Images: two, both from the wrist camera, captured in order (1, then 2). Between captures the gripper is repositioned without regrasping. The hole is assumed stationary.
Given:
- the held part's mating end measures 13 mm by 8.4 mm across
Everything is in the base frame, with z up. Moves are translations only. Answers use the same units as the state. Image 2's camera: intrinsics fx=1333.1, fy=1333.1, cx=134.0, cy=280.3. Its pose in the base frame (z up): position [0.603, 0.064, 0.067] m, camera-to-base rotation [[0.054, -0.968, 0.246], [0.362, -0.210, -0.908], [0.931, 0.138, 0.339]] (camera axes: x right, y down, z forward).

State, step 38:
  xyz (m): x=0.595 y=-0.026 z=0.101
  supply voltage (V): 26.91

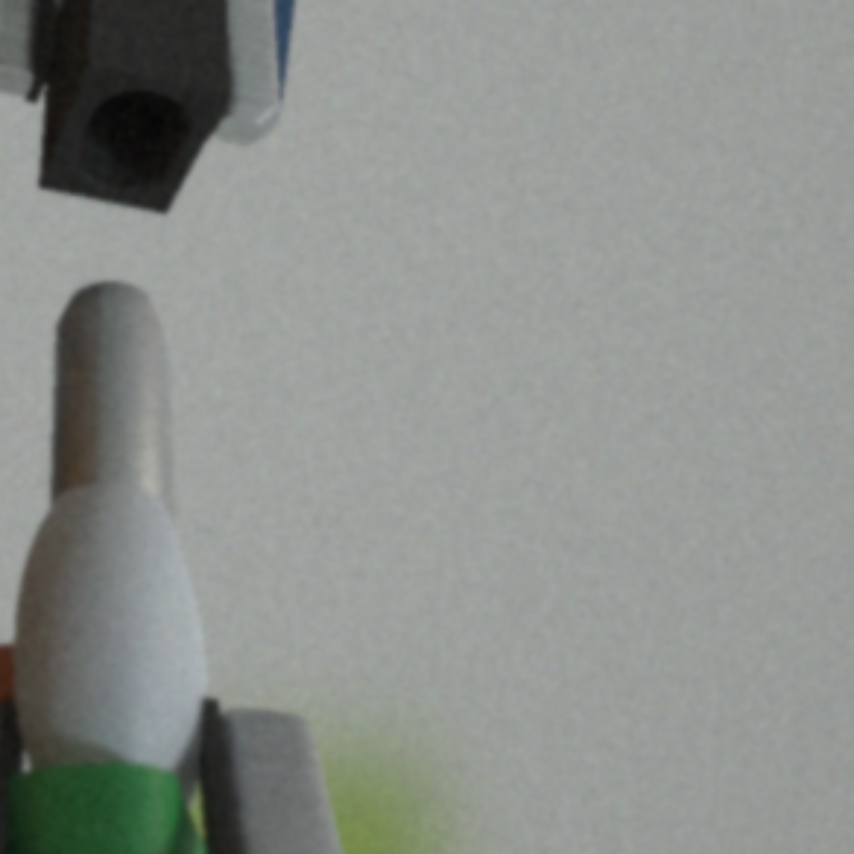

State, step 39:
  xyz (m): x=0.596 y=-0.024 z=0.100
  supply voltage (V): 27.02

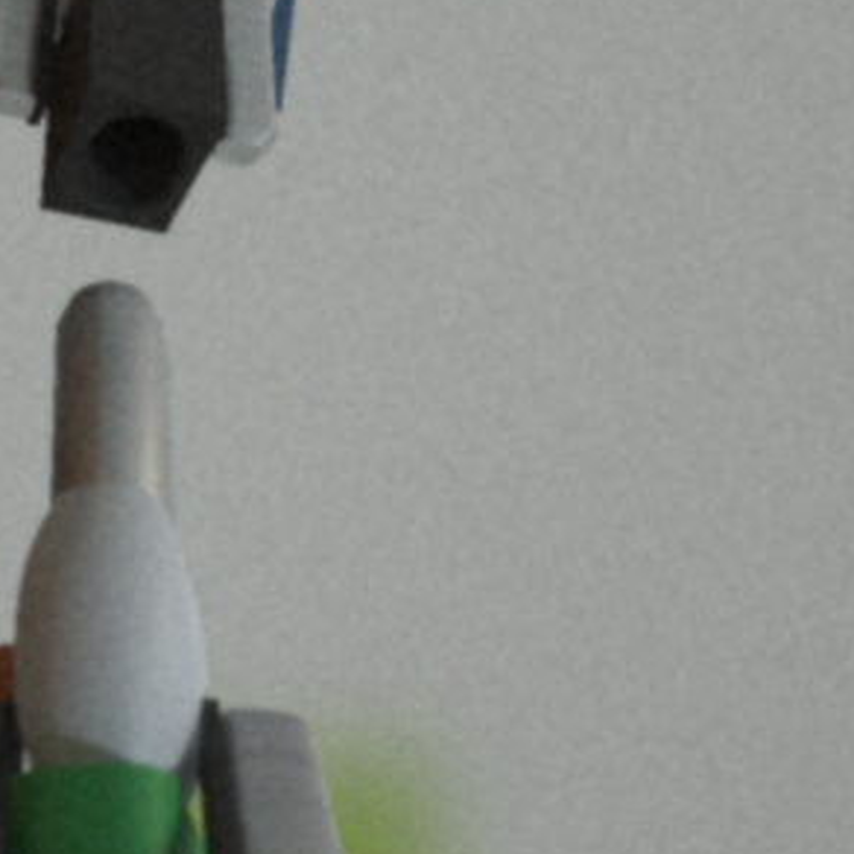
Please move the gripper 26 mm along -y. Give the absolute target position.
x=0.596 y=-0.050 z=0.100
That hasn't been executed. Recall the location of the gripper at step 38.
x=0.595 y=-0.026 z=0.101
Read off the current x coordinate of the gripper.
0.596
